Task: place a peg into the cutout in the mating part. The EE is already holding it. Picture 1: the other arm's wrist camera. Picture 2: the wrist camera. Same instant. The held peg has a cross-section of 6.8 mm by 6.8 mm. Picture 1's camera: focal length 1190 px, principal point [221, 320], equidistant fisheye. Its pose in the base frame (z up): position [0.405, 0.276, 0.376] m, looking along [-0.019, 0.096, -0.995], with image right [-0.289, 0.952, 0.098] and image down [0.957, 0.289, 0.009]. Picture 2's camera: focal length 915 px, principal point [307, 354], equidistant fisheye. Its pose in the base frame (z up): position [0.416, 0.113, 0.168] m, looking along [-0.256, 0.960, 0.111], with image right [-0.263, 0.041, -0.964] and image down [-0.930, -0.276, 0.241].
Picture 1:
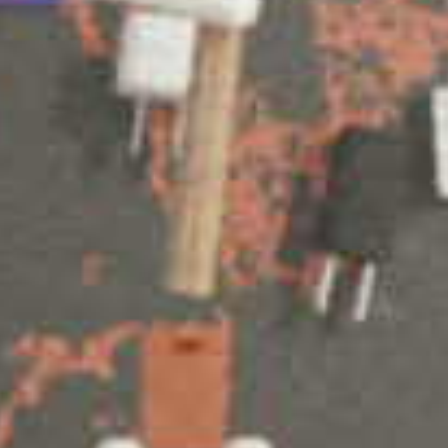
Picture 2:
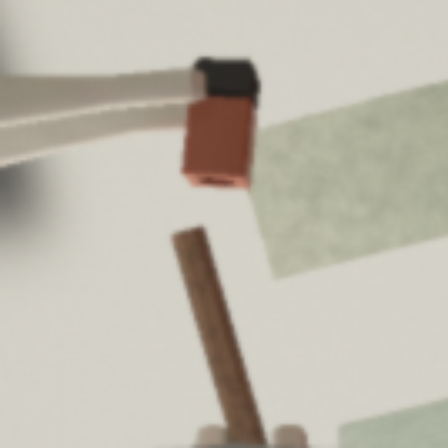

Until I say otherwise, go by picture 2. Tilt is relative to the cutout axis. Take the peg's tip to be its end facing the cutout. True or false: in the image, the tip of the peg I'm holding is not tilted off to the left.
False
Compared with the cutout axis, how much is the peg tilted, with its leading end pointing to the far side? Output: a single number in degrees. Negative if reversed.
-4
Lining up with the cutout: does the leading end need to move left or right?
right
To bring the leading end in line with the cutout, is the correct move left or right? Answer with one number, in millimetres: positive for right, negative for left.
5
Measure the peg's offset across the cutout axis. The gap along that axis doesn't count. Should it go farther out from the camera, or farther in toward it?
Farther in toward the camera, 2 mm.
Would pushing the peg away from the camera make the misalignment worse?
Yes
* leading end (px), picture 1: [186, 294]
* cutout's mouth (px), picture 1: [181, 345]
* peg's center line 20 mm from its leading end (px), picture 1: [203, 157]
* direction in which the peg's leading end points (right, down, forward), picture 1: [-0.12, 0.99, -0.03]
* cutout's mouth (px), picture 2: [216, 182]
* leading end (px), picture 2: [187, 230]
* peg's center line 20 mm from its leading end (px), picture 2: [216, 329]
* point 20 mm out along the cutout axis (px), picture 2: [207, 284]
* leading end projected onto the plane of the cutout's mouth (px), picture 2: [192, 181]
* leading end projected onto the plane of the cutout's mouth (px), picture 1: [187, 357]
